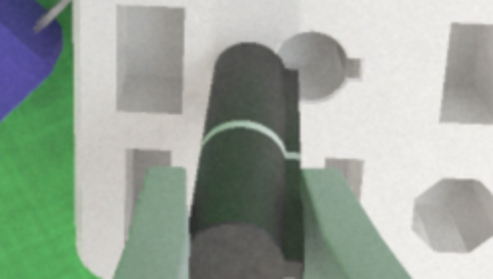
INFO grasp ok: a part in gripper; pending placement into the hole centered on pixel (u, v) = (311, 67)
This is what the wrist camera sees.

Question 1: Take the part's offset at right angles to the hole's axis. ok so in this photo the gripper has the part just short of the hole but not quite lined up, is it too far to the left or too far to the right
too far to the left
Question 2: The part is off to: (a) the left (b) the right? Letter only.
a
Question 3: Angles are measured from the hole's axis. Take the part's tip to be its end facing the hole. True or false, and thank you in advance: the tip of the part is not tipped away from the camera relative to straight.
True
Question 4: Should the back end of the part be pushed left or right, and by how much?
Right, 5°
